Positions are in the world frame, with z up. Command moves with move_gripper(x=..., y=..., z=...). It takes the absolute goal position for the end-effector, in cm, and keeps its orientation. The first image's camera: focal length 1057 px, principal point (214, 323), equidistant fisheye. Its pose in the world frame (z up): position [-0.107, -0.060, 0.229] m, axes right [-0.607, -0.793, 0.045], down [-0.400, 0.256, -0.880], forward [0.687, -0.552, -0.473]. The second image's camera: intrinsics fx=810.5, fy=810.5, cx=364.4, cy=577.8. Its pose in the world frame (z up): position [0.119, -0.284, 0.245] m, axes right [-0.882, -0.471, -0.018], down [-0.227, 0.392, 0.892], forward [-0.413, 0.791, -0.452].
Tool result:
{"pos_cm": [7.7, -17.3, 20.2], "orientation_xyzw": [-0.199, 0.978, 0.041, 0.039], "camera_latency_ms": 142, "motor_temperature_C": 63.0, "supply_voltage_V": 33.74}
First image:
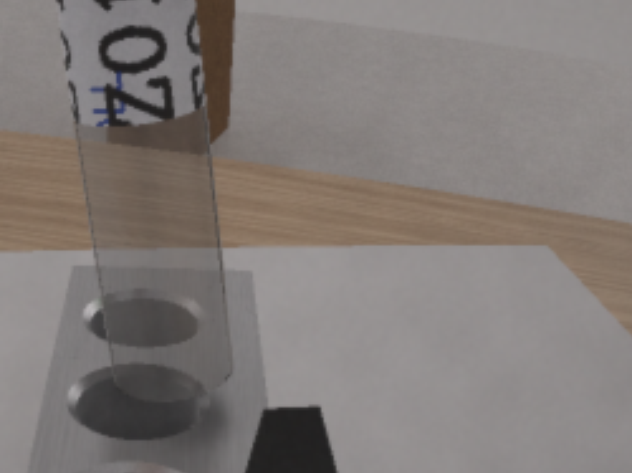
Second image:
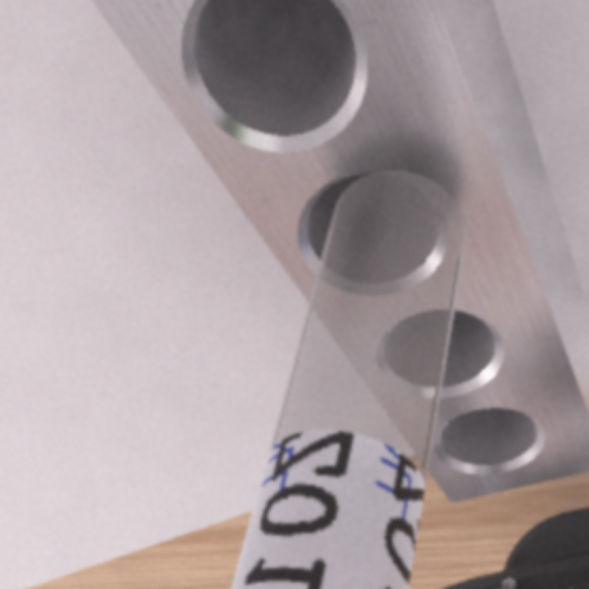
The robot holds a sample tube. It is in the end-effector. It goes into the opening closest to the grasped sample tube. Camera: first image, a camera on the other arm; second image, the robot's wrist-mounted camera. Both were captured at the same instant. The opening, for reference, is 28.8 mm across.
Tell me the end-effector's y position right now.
-17.3
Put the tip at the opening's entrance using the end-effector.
move_gripper(x=7.9, y=-16.4, z=19.7)
